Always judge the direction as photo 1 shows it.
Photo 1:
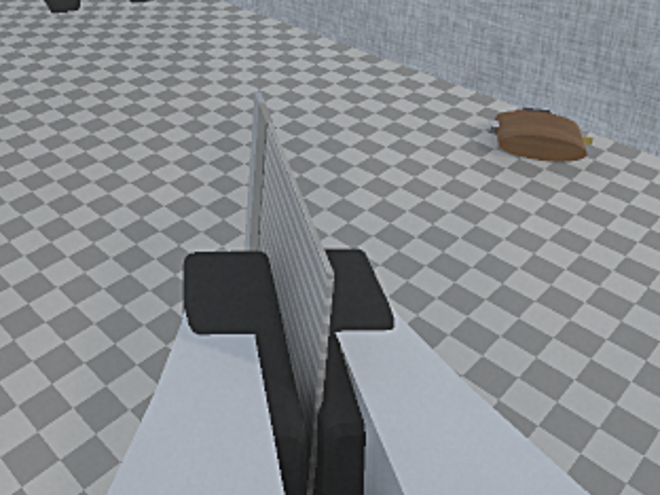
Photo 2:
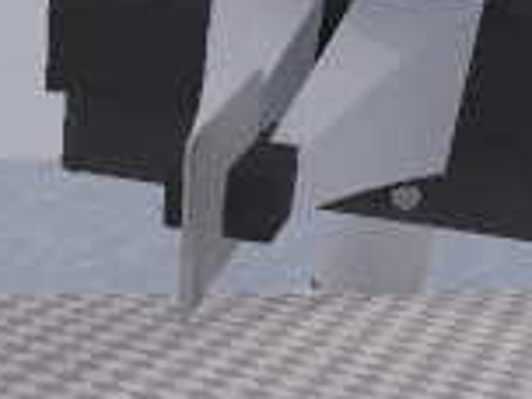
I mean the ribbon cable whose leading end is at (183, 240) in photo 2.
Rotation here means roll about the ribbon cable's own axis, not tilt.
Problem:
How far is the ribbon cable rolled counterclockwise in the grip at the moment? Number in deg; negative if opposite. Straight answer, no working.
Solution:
-4
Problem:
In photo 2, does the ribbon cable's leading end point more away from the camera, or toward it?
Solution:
Toward
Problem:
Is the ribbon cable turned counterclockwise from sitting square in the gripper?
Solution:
No
